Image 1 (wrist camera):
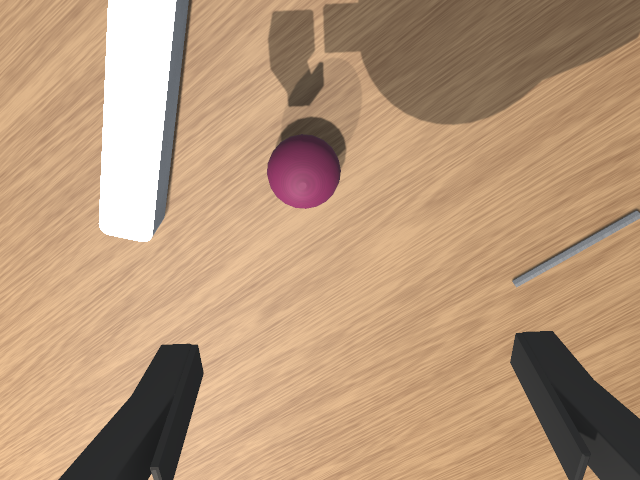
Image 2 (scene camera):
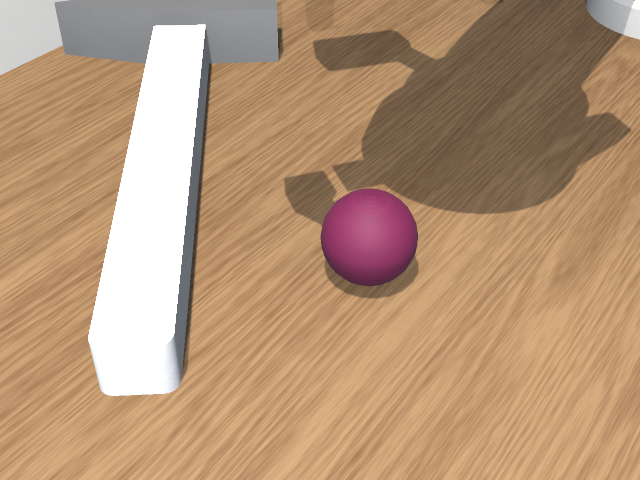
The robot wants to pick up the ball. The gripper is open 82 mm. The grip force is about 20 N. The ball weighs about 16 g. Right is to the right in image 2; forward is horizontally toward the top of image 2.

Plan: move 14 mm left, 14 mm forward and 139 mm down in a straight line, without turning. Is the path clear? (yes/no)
yes
